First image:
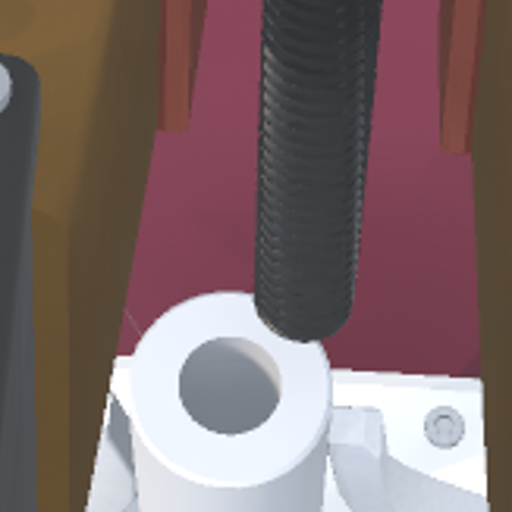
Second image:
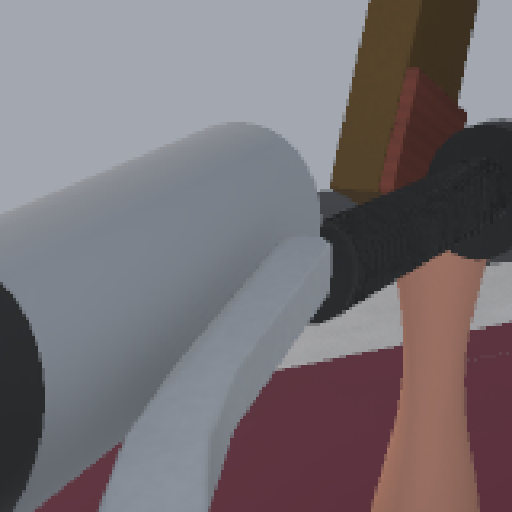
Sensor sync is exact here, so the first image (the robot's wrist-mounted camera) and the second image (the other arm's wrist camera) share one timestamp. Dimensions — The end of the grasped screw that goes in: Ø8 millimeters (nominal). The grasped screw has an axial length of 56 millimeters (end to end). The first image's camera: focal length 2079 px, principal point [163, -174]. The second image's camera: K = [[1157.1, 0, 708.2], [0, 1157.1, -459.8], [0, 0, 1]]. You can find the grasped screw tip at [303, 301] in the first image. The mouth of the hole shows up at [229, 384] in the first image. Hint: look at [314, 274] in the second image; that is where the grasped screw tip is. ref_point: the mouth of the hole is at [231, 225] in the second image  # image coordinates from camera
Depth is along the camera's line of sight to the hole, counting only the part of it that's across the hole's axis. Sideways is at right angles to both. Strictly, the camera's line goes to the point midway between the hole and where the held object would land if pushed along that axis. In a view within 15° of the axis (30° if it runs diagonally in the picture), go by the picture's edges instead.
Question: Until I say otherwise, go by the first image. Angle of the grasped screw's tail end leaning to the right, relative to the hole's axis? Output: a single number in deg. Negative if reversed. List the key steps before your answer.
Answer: Tip at [303, 301]
30 mm back along its center line: [318, 69]
If it were straight, that would be at [315, 111]
The difference has a component of 2.5 px to the right
At about 14.86 px/mm, that's 2.5 / 14.86 = 0.2 mm
Its tail end leans asin(0.2 / 30) = 0° that way
Final answer: 0

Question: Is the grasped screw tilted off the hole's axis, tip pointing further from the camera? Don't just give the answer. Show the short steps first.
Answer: If it were straight, the grasped screw would be seen about 25° from end-on
It's seen about 31° from end-on
Its tail end leans 31 - 25 = 6° further from the camera, so its tip points nearer to the camera
Final answer: No

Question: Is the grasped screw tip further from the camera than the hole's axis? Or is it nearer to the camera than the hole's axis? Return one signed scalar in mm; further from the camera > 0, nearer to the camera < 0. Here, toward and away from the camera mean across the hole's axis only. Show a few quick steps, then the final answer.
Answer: The first image: tip at [303, 301], hole at [229, 384]
The second image: tip at [314, 274], hole at [231, 225]
Let g be the gap along the axis, d the offset away from the first image's camera, and s the offset to the right in the first image
s ≈ 5.6 mm
In the first image it looks 6.4 mm out along the axis: 0.38 g + 0.92 d - 0.04 s = 6.4
In the second image it looks 4.6 mm out along the axis: 0.52 g - 0.48 d + 0.71 s = 4.6
Solving: g = 5.7 mm, d = 4.9 mm
Final answer: 4.9

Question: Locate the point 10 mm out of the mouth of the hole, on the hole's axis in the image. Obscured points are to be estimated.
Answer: [229, 332]

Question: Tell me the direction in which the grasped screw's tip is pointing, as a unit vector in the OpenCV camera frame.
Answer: [0.02, 0.69, 0.72]

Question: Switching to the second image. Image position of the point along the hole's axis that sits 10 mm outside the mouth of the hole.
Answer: [287, 192]

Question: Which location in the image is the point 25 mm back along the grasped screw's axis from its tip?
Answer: [415, 223]

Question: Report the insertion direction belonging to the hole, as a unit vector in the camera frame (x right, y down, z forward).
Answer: [-0.13, -0.26, -0.96]

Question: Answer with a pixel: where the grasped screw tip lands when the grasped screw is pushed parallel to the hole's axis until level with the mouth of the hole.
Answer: [283, 298]

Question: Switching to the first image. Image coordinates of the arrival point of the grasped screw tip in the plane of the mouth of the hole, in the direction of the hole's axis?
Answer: [301, 331]

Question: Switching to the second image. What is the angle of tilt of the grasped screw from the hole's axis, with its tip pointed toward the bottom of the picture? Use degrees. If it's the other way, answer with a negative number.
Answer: -5
